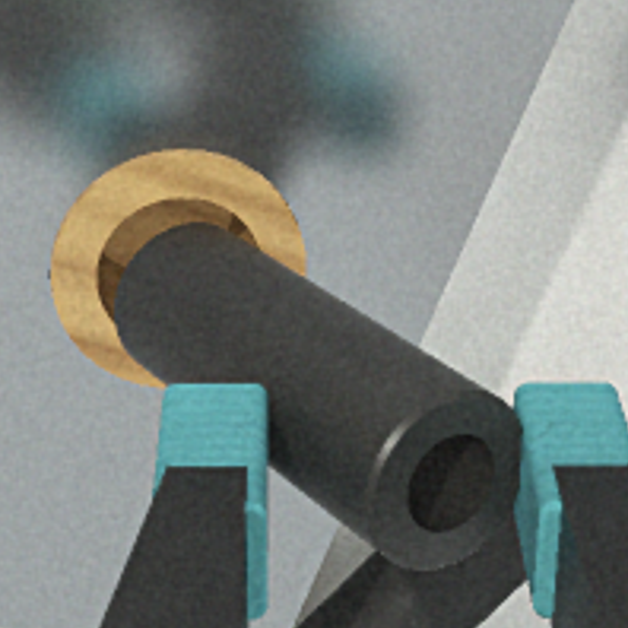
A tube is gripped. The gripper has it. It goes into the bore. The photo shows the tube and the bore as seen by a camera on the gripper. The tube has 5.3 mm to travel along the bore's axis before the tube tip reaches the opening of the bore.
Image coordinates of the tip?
(186, 299)
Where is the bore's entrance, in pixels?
(180, 275)
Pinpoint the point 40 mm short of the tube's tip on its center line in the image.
(394, 444)
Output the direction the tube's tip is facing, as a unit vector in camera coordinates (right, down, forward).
[-0.53, -0.35, 0.77]
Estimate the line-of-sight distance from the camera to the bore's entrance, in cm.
21.1 cm
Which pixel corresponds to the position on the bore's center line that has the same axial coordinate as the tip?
(186, 295)
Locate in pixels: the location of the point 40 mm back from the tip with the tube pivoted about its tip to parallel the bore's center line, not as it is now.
(243, 491)
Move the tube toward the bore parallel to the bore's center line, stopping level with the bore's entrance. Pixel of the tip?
(180, 278)
